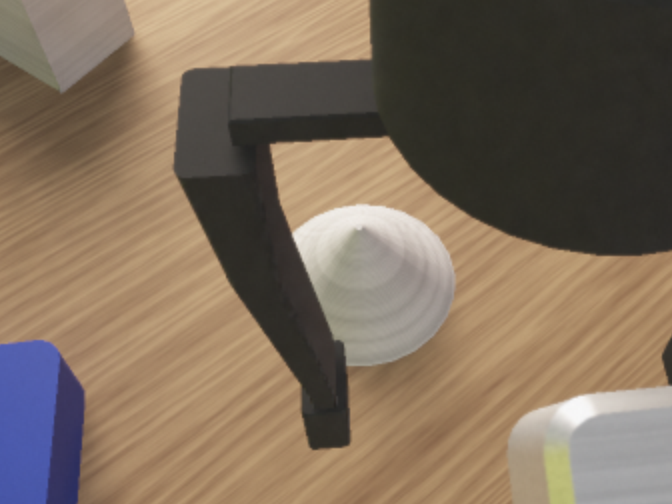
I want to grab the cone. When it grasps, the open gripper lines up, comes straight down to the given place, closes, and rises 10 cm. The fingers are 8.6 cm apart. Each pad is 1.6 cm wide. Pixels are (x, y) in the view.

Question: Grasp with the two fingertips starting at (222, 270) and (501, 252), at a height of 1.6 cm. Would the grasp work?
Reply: No
